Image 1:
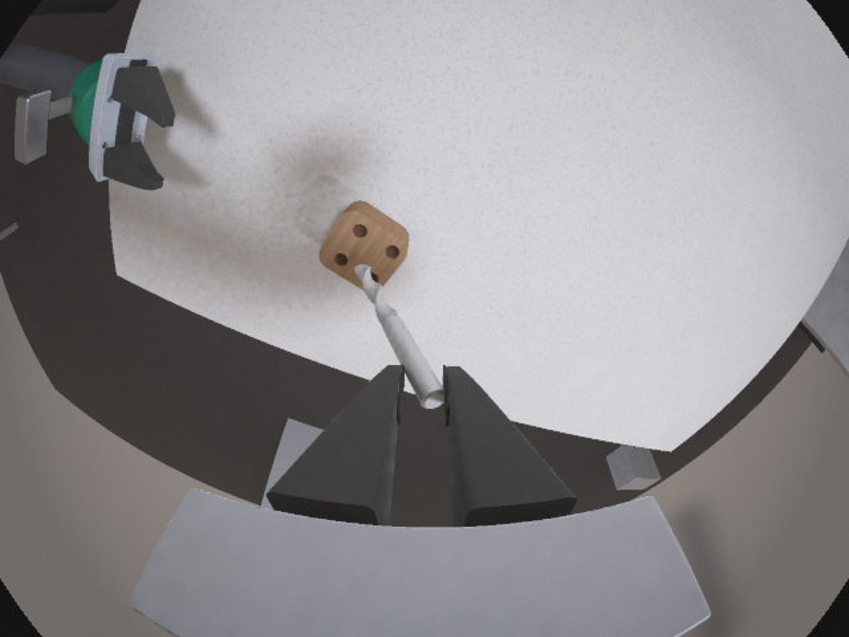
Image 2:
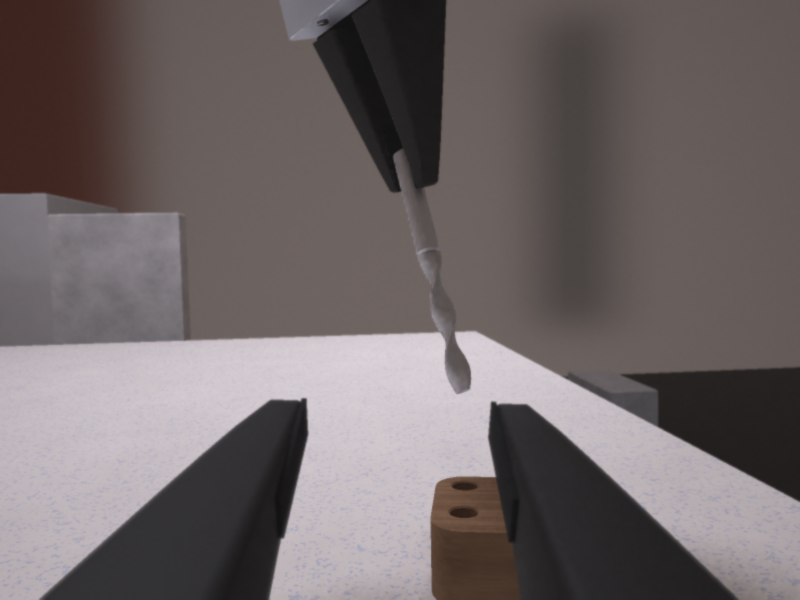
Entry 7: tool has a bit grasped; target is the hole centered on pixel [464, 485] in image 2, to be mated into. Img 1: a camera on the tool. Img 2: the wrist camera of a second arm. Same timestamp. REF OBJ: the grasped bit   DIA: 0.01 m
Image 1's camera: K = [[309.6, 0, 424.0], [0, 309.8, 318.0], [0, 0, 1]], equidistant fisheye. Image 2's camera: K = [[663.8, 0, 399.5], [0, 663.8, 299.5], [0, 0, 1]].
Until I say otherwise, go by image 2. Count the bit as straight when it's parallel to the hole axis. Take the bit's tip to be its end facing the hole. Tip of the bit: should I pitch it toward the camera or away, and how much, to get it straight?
Away, 20°
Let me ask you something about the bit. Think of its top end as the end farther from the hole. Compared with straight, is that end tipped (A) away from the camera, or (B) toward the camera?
A
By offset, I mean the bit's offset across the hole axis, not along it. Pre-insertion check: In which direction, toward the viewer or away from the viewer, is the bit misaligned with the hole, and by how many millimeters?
Toward the viewer, 17.0 mm
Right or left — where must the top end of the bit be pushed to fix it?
It must be pushed to the right.
